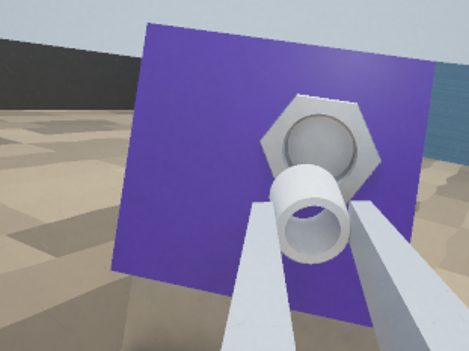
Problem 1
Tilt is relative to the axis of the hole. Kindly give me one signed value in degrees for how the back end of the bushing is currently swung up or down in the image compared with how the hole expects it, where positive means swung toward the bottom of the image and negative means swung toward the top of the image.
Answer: +17°
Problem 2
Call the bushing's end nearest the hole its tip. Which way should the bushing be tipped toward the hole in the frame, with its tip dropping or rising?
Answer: dropping
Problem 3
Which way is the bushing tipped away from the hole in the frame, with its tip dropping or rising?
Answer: rising
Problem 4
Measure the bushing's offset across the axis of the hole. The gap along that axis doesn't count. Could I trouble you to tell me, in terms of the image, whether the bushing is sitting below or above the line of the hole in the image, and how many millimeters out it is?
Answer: Below, 11.4 mm
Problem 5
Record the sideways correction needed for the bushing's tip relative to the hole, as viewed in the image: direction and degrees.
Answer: Right, 10°
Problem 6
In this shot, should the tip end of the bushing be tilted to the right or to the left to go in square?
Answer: It should be tilted to the right.
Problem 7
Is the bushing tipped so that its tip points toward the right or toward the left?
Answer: Its tip points toward the left.
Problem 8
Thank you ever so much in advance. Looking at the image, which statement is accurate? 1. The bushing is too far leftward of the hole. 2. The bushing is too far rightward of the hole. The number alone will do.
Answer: 1
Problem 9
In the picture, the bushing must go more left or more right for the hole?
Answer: More right
